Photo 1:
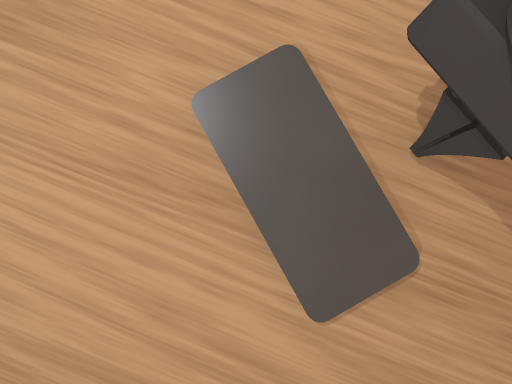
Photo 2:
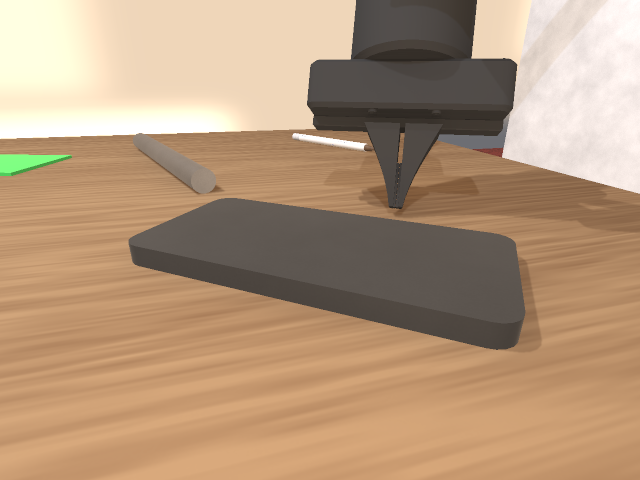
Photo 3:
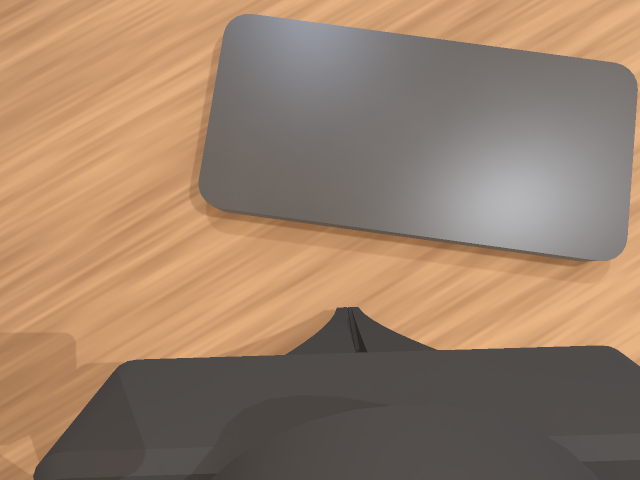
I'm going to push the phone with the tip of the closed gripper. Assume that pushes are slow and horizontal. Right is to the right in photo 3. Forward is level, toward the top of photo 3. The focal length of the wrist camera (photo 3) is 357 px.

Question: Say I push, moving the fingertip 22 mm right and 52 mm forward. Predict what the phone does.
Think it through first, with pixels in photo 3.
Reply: The push goes from [347, 315] to [403, 176].
In photo 3, it goes mostly up.
The center of mass is at [417, 138].
The push's line passes through the center of mass.
Pushing up, through the center of mass, slides it with almost no turn.
Answer: It slides along with almost no turn.

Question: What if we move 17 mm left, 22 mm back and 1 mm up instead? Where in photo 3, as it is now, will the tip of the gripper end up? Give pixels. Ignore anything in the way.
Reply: [299, 377]
